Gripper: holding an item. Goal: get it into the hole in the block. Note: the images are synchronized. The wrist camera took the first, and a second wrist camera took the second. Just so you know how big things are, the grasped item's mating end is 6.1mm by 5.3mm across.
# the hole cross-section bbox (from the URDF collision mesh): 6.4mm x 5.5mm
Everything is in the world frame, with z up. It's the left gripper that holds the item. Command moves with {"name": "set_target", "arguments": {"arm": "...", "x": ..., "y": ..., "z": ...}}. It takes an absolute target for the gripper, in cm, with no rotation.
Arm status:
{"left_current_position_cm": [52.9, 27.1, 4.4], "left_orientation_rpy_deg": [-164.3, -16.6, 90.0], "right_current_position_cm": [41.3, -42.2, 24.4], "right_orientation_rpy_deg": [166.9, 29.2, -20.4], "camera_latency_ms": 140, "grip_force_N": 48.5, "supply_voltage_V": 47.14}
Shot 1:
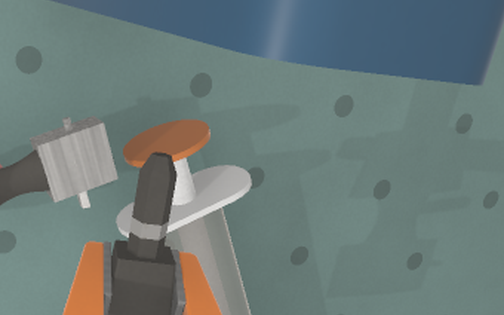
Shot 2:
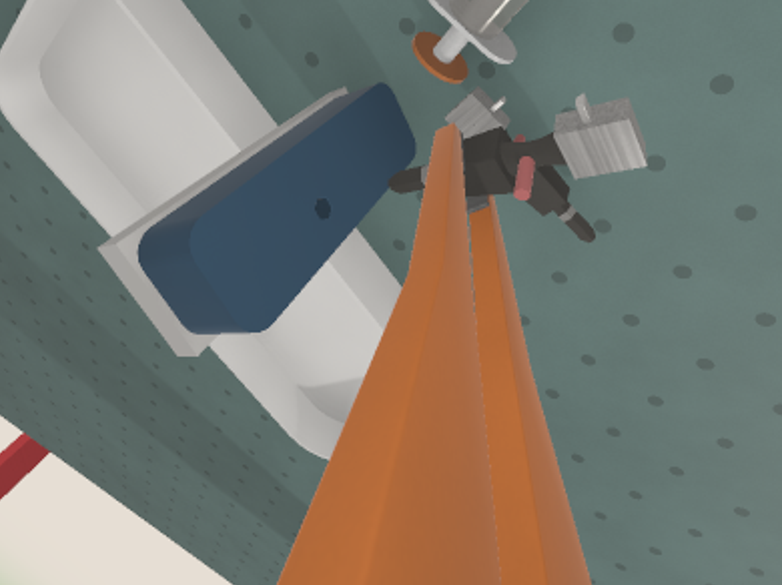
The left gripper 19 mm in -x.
{"name": "set_target", "arguments": {"arm": "left", "x": 51.0, "y": 27.1, "z": 4.4}}
